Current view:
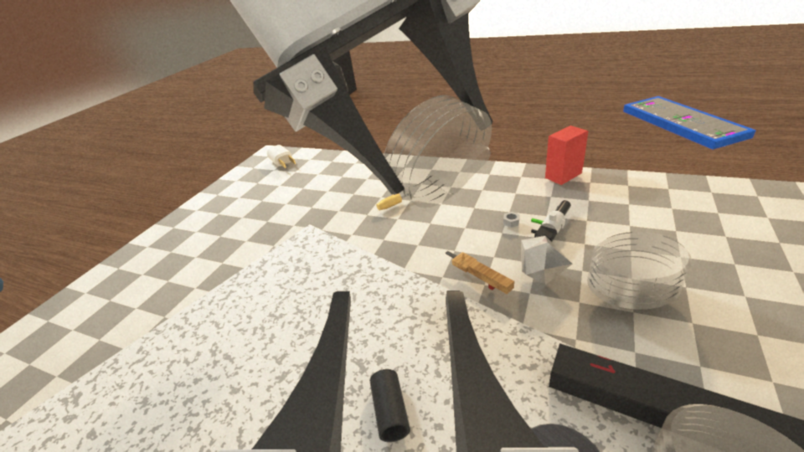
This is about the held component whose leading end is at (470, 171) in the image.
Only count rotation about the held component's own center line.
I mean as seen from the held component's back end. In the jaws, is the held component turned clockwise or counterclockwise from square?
clockwise

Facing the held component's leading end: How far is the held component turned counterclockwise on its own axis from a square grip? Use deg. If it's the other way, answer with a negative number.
12

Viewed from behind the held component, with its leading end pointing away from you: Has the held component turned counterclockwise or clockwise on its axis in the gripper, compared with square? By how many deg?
clockwise, 12°

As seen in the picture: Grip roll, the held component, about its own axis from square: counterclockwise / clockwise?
counterclockwise
